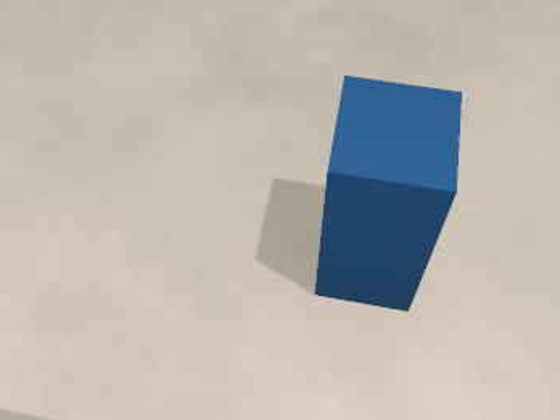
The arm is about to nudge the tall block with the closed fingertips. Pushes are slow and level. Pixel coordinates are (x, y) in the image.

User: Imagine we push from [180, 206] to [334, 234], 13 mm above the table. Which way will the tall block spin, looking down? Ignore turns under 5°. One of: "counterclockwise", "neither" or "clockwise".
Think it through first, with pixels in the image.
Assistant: In the image, it goes mostly right.
The center of mass is at [379, 205]. Projected to the push's height, it's at [371, 241].
The push's line passes through the center of mass.
Pushing right, through the center of mass, slides it with almost no turn.
Answer: neither
